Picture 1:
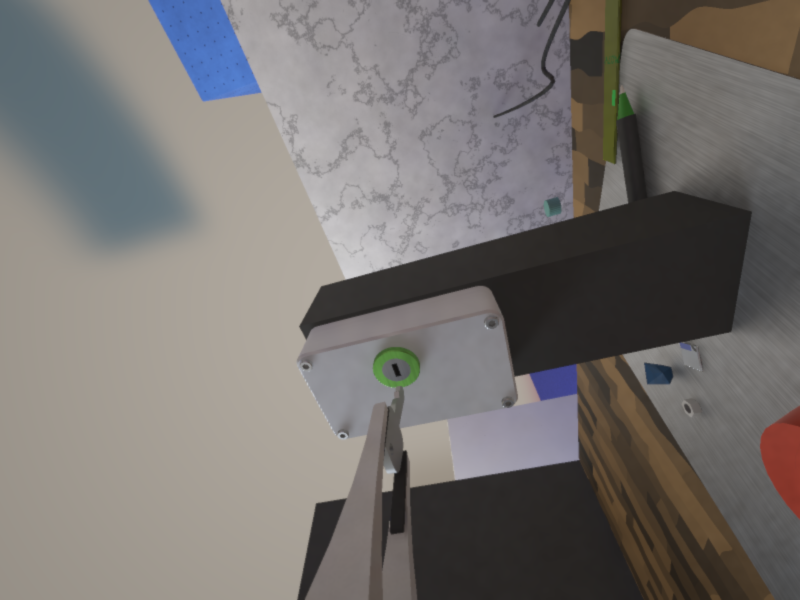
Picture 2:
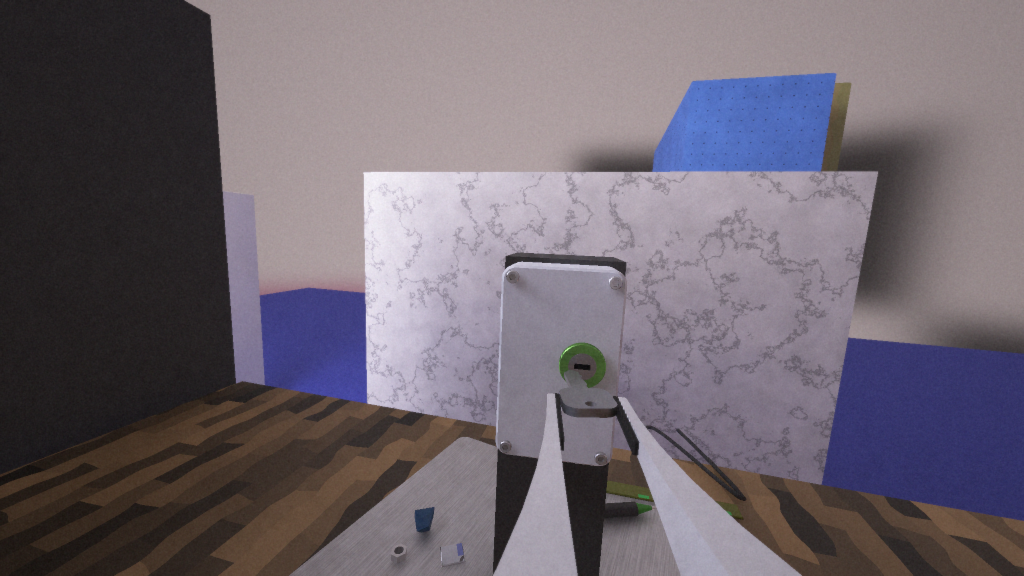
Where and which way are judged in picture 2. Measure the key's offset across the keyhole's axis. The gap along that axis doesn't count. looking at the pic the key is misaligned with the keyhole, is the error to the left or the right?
to the left

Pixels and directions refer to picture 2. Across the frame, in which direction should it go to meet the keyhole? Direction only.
right

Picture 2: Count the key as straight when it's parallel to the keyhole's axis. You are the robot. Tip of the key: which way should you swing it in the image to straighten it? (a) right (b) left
a
